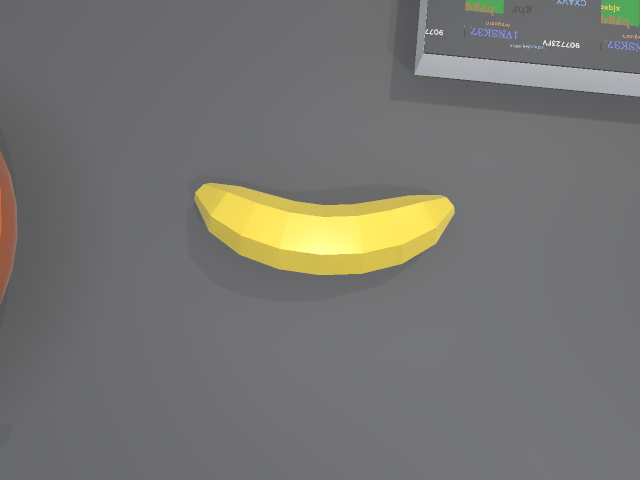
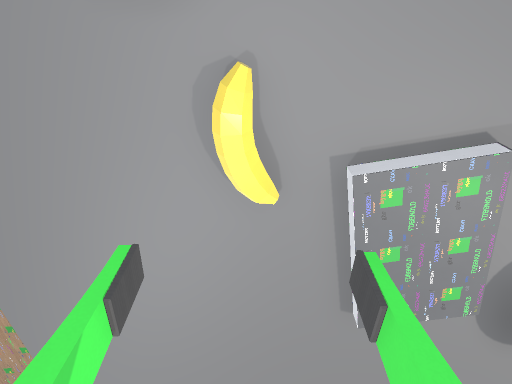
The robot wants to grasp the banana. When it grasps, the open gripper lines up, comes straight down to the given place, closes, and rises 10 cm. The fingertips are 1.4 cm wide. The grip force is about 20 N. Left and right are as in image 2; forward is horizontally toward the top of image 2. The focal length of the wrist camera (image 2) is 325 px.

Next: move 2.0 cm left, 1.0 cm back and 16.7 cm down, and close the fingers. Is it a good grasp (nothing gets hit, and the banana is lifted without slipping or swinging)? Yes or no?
Yes
